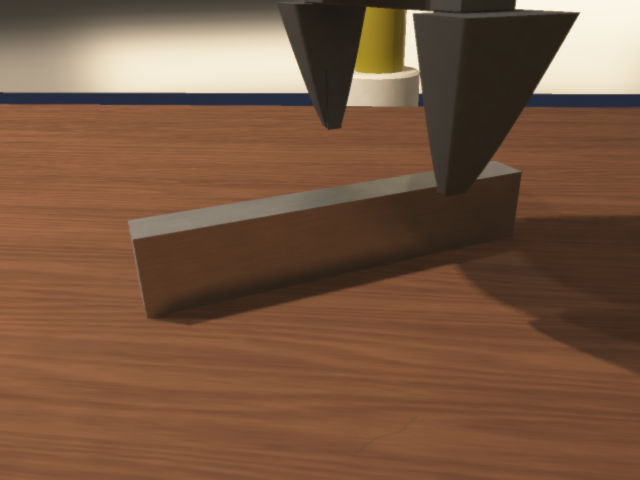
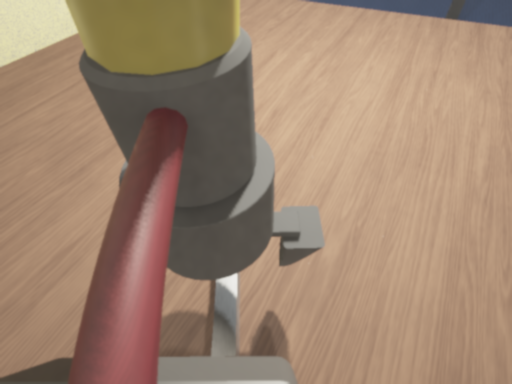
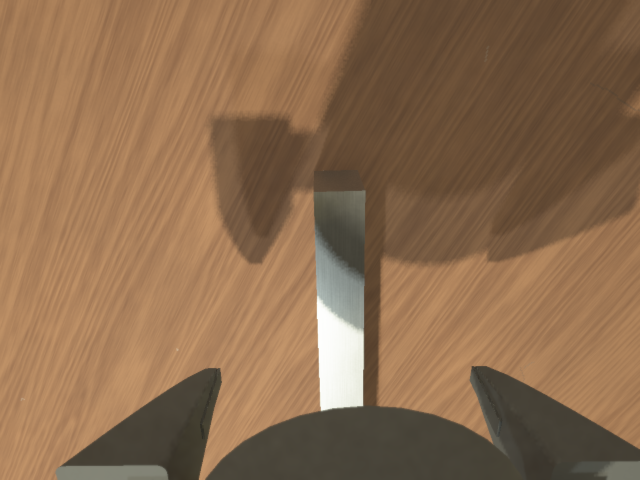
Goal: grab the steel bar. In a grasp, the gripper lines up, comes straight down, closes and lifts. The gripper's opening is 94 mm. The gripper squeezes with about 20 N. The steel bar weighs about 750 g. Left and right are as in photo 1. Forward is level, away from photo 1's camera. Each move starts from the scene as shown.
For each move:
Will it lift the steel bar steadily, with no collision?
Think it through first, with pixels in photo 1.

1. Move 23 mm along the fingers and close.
Open fingertips: (335, 175) and (440, 253)
Their height above the table: 23 mm
Way in: clear.
The fingers overlap it by 9 mm from their tips.
Width at the pads: 18 mm
Once gripped, the pads press on it head-on.
Weight: about 750 g
Center of mass: (343, 229), 16 mm horizontally from the middle of where it's gripped
The pads can hold that.
Answer: Yes.

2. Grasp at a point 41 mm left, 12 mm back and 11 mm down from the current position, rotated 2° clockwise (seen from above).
Open fingertips: (249, 161) and (317, 241)
Their height above the table: 35 mm
Way in: clear.
Between the pads: nothing. They close 3 mm short of it.
Answer: No.

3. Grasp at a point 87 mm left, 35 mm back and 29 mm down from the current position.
Open fingertips: (139, 217) and (168, 329)
Their height above the table: 17 mm
Way in: clear.
The fingers overlap it by 14 mm from their tips.
Width at the pads: 17 mm
Once gripped, the pads press on it head-on.
Weight: about 750 g
Center of mass: (343, 229), 78 mm horizontally from the middle of where it's gripped
That's more twist than the pads can resist.
Answer: No.

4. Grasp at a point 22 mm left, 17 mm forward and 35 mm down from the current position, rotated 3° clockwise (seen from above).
Open fingertips: (298, 186) and (367, 263)
Their height above the table: 11 mm
Way in: clear.
The fingers overlap it by 20 mm from their tips.
Width at the pads: 18 mm
Once gripped, the pads press on it head-on.
Weight: about 750 g
Center of mass: (343, 229), 1 mm horizontally from the middle of where it's gripped
The pads can hold that.
Answer: Yes.

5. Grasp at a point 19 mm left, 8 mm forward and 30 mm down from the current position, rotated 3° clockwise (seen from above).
Open fingertips: (302, 182) and (376, 262)
Their height above the table: 17 mm
Way in: clear.
The fingers overlap it by 15 mm from their tips.
Width at the pads: 18 mm
Once gripped, the pads press on it head-on.
Weight: about 750 g
Center of mass: (343, 229), 0 mm horizontally from the middle of where it's gripped
The pads can hold that.
Answer: Yes.

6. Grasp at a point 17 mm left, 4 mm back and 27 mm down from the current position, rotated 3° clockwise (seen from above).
Open fingertips: (305, 184) and (385, 270)
Their height above the table: 20 mm
Way in: clear.
The fingers overlap it by 12 mm from their tips.
Width at the pads: 18 mm
Once gripped, the pads press on it head-on.
Weight: about 750 g
Center of mass: (343, 229), 2 mm horizontally from the middle of where it's gripped
The pads can hold that.
Answer: Yes.
